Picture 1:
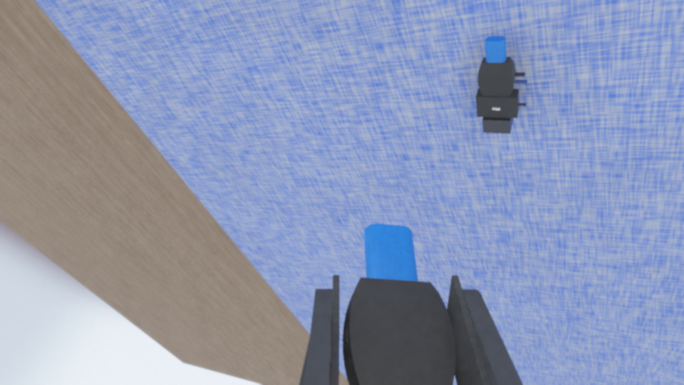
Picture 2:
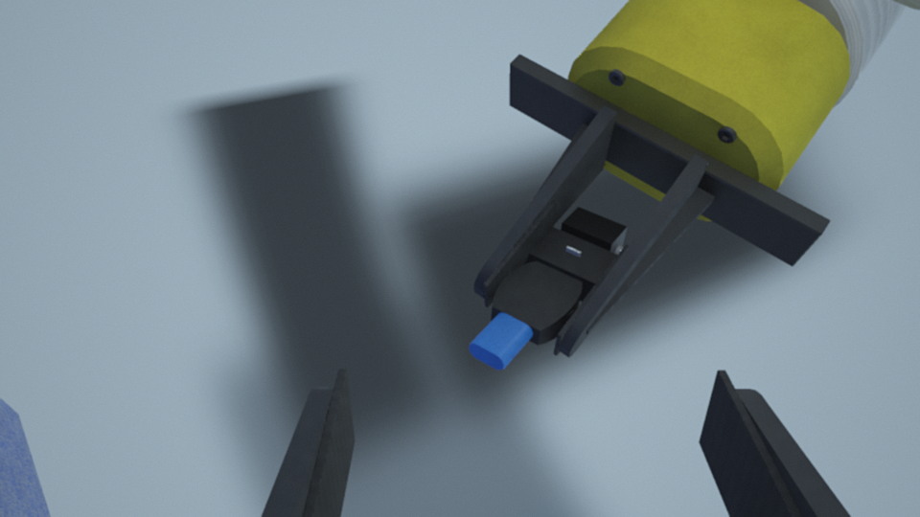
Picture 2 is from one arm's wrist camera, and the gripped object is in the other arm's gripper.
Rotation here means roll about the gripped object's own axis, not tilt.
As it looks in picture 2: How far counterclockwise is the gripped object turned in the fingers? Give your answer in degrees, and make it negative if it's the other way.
10.1

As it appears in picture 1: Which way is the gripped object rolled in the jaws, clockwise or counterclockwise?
clockwise
